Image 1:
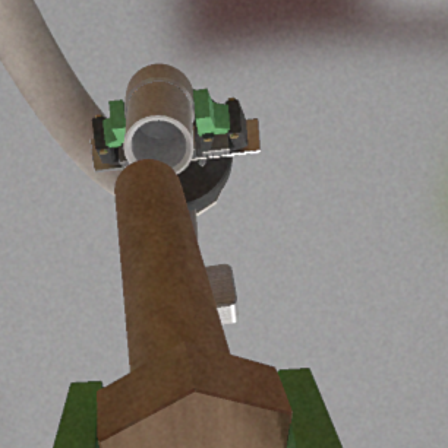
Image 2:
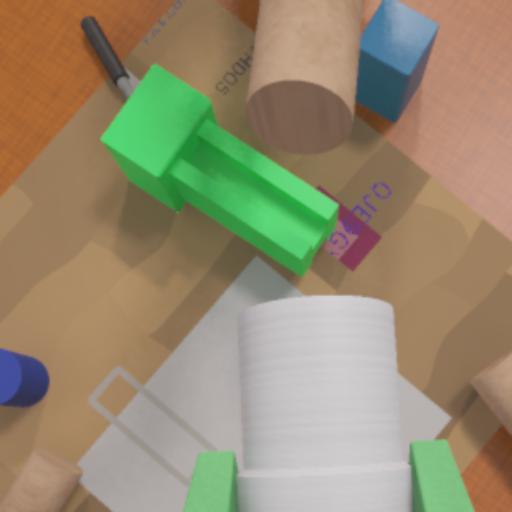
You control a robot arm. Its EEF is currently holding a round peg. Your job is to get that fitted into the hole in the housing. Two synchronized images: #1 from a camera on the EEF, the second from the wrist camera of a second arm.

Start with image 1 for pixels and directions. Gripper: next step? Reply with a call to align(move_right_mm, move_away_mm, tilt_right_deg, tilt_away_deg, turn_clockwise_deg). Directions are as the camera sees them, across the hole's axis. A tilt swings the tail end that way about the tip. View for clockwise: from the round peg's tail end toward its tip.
align(3.9, 13.1, -6, 10, 0)
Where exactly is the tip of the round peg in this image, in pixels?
(147, 191)
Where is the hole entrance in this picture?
(158, 148)
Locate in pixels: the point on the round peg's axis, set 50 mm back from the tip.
(161, 263)
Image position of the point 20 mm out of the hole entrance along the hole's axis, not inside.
(158, 174)
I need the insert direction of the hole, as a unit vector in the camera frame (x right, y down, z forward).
[-0.01, -0.79, 0.61]
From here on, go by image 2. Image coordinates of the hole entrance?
(315, 315)
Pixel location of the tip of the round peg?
(299, 120)
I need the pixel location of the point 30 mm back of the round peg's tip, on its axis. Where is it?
(310, 17)
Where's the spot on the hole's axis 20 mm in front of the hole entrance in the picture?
(310, 223)
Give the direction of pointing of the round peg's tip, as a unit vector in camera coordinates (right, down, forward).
[-0.09, 0.97, -0.23]
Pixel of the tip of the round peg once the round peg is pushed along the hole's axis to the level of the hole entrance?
(310, 328)
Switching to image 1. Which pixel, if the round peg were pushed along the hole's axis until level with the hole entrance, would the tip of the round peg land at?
(151, 121)
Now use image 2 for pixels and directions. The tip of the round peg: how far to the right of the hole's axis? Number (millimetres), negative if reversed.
-1.2
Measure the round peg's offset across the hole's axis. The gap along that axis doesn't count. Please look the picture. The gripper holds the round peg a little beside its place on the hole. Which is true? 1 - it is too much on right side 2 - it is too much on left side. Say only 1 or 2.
2
